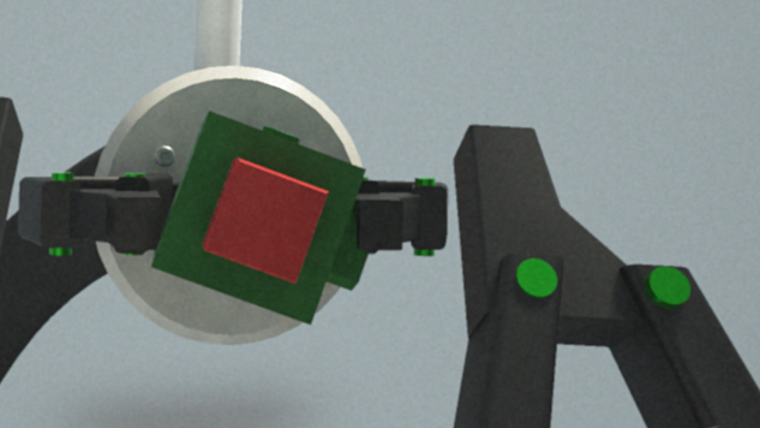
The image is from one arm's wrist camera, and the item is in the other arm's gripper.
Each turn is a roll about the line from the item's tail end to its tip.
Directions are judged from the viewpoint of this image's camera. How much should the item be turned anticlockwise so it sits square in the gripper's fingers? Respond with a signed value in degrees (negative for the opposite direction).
19

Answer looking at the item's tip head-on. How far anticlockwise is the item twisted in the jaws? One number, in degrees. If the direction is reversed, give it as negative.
-19

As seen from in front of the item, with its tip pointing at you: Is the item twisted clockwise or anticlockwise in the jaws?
clockwise
